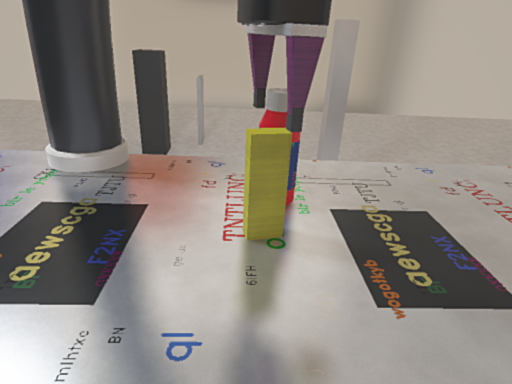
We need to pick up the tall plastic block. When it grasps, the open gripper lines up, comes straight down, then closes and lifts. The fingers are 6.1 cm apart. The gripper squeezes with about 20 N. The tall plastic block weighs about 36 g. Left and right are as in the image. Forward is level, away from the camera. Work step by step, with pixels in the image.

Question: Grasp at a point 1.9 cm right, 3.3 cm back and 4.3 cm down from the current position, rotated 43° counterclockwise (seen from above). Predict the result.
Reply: Open fingertips: [260, 182] and [343, 204]
Their height above the table: 5.3 cm
Way in: a finger hits the tall plastic block at [258, 134].
Answer: A finger hits the tall plastic block on the way in.
